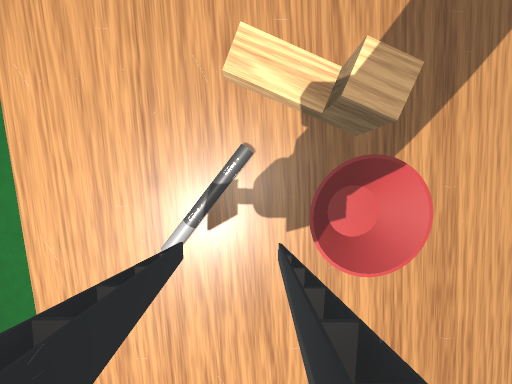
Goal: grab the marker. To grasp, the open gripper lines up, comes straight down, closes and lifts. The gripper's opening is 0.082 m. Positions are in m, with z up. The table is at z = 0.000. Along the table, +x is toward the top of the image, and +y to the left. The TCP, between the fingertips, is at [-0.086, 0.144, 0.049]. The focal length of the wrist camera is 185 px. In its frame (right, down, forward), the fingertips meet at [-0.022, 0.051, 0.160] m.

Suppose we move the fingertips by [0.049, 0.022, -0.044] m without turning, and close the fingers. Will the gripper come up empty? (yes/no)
no

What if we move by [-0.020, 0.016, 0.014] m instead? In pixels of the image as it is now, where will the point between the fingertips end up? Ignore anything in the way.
[208, 282]

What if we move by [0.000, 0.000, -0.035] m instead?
[234, 237]

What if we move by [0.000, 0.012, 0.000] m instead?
[217, 251]
